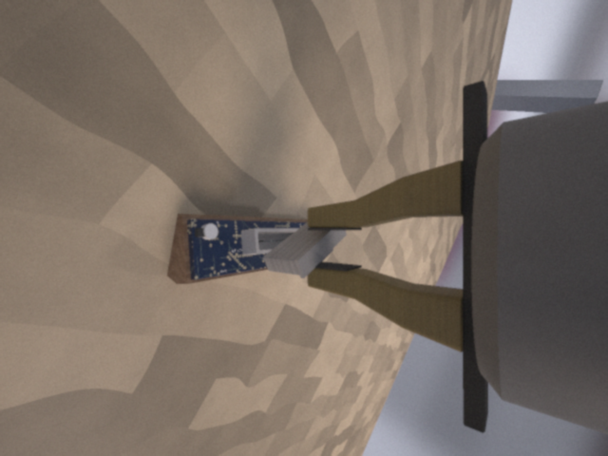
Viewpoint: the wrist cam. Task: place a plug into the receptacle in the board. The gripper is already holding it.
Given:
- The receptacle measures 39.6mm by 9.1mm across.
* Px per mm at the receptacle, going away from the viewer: 1.2

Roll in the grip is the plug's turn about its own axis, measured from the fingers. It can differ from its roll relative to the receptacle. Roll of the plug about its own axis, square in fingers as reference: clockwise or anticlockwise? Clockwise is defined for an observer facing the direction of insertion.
Anticlockwise

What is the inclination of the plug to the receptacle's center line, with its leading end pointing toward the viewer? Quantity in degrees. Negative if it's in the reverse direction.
-3

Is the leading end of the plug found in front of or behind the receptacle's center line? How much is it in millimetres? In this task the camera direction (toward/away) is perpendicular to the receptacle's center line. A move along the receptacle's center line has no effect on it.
In front, 3.1 mm
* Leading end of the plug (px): (290, 244)
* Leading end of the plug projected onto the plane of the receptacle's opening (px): (281, 245)

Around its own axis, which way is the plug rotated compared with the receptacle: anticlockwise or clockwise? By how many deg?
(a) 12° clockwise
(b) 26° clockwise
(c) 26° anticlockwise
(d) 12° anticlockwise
c

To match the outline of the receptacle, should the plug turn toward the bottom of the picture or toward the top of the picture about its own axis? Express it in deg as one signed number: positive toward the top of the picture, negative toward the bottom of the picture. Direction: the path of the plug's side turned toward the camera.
26
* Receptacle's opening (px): (284, 239)
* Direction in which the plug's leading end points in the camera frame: [-0.78, 0.00, 0.63]

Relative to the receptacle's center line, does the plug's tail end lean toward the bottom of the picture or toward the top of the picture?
Down
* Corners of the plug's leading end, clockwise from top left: (262, 256), (308, 221), (312, 234), (268, 271)
